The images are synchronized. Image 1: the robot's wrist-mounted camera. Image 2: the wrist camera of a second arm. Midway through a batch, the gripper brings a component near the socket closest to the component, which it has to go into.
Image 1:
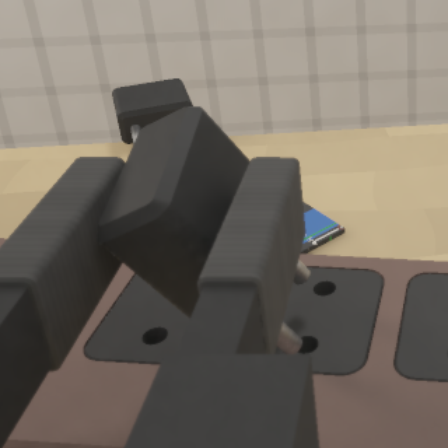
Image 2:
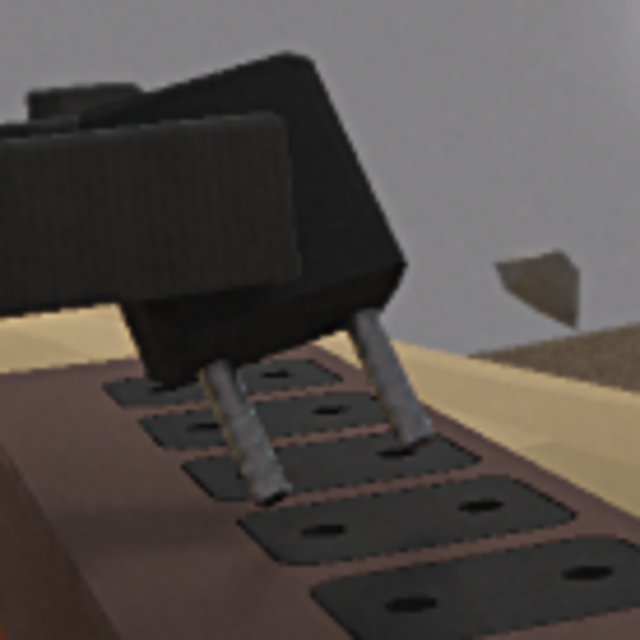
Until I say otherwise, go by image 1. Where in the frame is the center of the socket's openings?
(315, 315)
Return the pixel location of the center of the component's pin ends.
(299, 311)
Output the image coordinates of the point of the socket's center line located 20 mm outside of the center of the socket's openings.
(309, 244)
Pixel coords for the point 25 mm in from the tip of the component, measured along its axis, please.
(230, 243)
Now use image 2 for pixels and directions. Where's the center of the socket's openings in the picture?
(403, 518)
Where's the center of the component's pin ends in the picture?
(348, 473)
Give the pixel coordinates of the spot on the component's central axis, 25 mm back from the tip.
(261, 284)
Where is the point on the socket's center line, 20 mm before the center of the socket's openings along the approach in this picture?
(386, 350)
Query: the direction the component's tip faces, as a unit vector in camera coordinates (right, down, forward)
[0.45, 0.85, -0.27]
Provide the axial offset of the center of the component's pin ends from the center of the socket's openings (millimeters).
5.8
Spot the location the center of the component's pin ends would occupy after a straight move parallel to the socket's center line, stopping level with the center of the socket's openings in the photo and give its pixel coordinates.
(353, 521)
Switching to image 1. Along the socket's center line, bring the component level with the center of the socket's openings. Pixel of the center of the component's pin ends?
(301, 331)
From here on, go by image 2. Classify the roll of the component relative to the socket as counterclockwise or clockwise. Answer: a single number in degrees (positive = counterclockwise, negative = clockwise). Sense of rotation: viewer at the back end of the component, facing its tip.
5
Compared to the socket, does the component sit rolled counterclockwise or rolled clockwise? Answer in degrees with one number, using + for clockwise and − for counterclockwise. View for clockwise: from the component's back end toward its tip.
-5
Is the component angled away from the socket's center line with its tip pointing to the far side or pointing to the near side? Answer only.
Near side
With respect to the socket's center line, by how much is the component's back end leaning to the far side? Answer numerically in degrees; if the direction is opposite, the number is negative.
24
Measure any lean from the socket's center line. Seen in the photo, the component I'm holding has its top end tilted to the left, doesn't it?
Yes
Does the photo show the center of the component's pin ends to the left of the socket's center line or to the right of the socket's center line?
Left
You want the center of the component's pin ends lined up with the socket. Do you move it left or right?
Right
